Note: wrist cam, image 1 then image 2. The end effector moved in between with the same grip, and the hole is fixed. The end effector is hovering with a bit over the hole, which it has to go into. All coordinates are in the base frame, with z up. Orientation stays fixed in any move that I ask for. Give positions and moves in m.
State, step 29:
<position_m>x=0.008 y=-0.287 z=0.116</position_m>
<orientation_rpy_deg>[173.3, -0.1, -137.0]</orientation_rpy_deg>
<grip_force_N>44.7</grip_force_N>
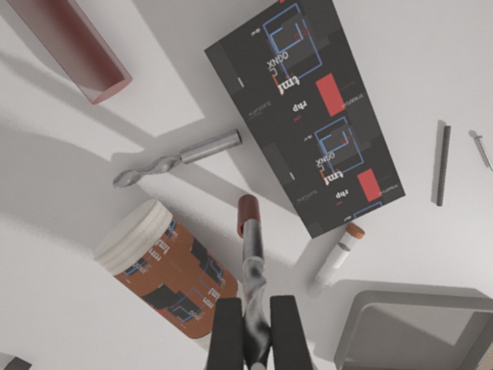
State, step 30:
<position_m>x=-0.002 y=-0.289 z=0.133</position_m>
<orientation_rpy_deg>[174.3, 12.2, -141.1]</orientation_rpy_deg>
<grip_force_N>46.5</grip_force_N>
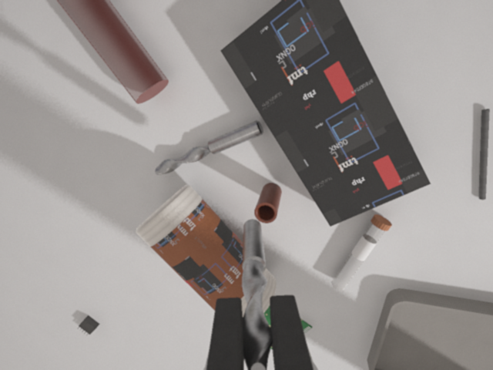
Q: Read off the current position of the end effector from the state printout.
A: x=-0.002 y=-0.289 z=0.133
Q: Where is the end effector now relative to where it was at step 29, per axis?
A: x=-0.010 y=-0.002 z=0.017
